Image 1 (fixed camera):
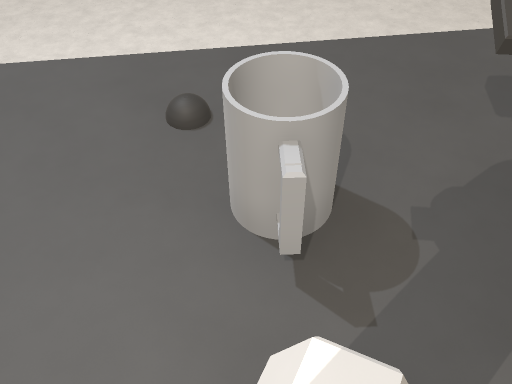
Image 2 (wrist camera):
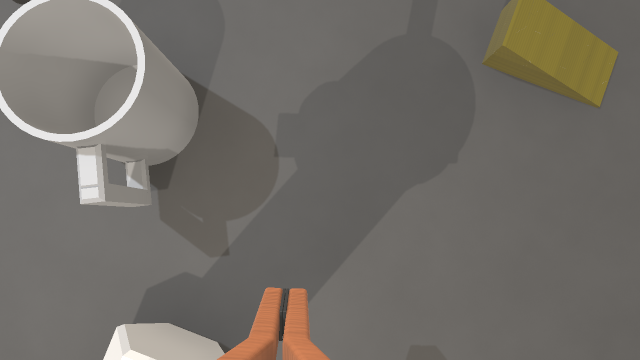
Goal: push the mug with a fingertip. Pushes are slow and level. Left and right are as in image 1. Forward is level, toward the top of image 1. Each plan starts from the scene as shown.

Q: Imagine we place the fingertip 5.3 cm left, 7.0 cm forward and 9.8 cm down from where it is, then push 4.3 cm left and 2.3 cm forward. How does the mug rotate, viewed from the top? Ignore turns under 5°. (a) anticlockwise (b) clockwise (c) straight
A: b

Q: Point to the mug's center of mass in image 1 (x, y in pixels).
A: (283, 161)

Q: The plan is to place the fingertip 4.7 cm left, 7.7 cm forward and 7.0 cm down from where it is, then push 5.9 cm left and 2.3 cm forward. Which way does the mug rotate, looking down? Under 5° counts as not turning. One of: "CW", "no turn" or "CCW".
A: CW

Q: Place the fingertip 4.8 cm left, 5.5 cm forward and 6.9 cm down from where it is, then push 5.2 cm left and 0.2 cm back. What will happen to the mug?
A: It slides, and turns clockwise by about 25° (seen from above).

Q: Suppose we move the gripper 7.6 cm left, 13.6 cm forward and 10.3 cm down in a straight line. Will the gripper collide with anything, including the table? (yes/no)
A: yes
